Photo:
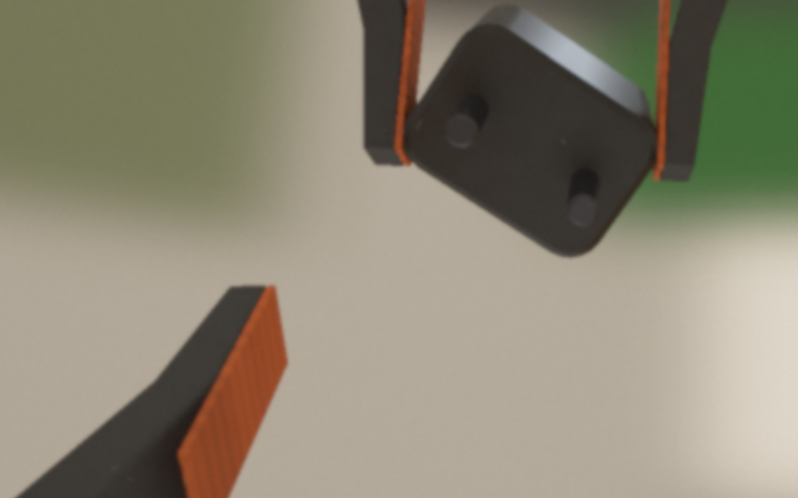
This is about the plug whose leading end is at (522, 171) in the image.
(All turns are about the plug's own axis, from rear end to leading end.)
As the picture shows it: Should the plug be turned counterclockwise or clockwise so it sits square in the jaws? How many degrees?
counterclockwise, 31°
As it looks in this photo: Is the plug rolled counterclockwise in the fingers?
no
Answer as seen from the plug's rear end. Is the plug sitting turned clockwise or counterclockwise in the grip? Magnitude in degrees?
counterclockwise, 31°
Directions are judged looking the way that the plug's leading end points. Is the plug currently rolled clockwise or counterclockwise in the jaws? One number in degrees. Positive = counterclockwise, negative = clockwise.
31
